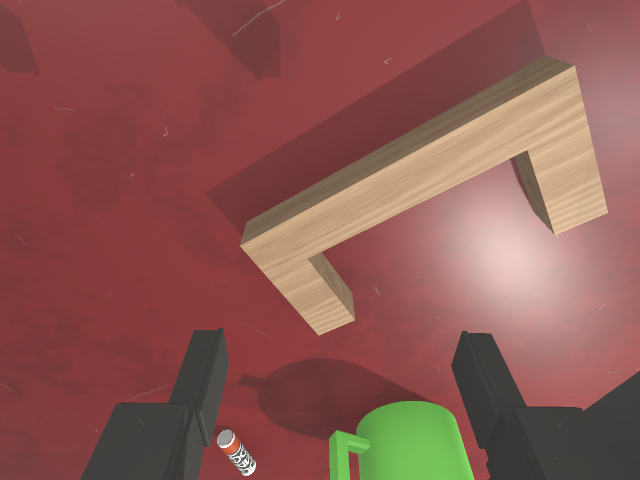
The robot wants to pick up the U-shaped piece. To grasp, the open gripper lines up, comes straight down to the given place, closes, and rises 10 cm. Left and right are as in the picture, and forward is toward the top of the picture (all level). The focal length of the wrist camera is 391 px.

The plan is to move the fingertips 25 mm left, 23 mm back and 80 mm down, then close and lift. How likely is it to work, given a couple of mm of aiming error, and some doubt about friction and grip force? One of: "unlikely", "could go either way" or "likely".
likely

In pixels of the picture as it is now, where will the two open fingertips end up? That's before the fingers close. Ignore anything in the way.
[215, 260] and [359, 262]

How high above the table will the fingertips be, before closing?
10 mm
